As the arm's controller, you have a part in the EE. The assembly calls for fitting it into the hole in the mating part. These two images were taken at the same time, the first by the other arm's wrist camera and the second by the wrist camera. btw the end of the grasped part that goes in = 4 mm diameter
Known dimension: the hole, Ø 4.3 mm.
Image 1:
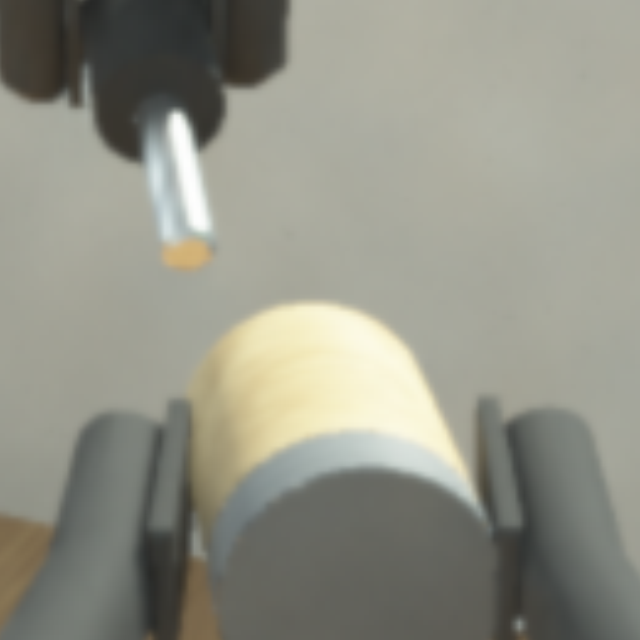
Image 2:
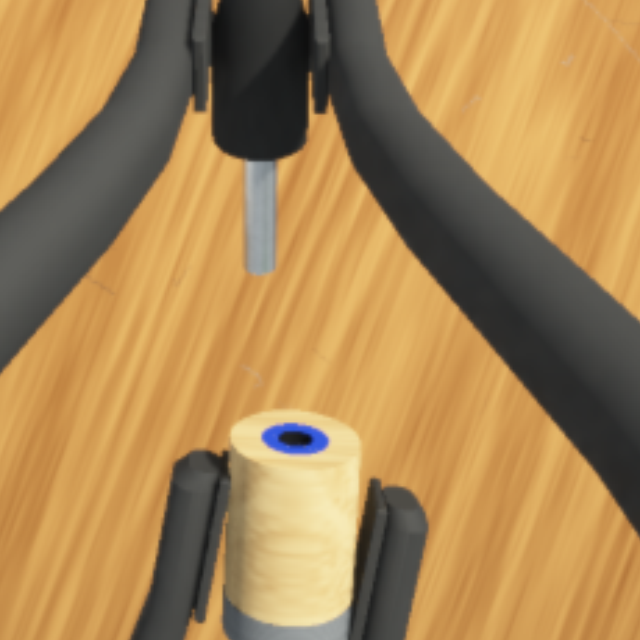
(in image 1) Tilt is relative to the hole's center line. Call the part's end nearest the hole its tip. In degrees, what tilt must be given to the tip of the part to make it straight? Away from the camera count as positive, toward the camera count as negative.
-19°

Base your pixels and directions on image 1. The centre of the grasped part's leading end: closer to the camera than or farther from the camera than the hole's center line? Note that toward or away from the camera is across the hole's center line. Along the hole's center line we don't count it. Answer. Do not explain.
closer

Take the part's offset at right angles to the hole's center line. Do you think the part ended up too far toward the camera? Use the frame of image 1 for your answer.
Yes
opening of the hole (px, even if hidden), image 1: [304, 420]
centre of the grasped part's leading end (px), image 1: [189, 253]
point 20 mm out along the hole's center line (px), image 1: [268, 310]
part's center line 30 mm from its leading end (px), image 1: [143, 27]
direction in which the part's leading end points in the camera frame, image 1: [0.15, 0.69, -0.71]
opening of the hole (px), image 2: [295, 439]
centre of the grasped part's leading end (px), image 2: [259, 268]
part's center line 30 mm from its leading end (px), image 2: [260, 38]
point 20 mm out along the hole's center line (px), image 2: [303, 279]
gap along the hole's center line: 22.3 mm
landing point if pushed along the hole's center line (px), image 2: [250, 451]
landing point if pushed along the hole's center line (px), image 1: [218, 371]
